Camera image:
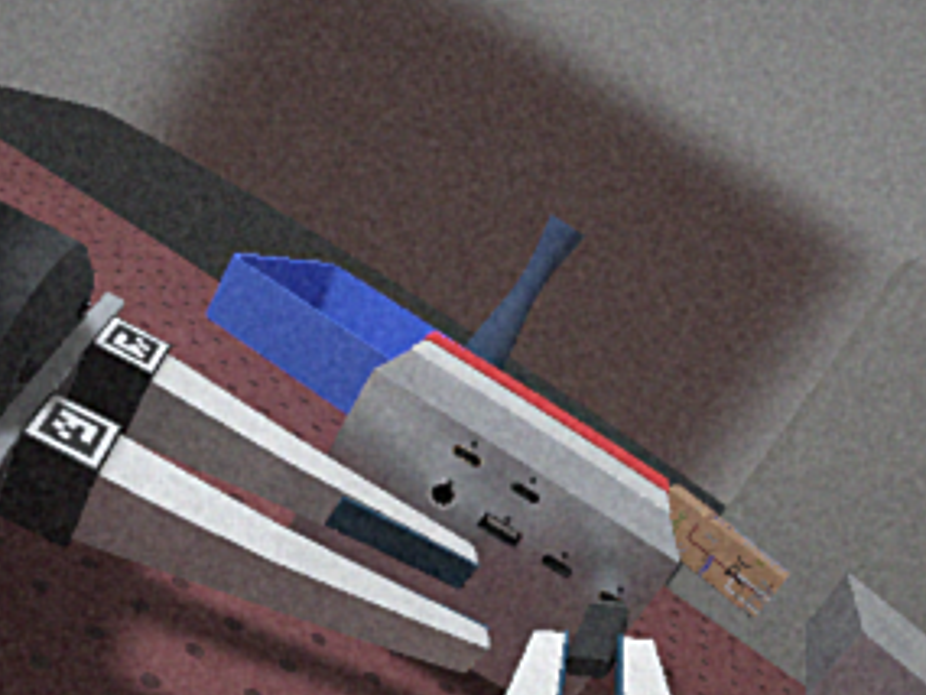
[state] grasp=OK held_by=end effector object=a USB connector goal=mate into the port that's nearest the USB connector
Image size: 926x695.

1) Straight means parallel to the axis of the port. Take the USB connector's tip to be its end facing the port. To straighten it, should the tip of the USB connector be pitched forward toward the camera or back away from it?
The tip should be pitched forward toward the camera.
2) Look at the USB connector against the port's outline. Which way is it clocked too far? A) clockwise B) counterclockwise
B
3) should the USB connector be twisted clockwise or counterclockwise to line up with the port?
clockwise
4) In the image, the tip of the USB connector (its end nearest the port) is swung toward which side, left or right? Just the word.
right
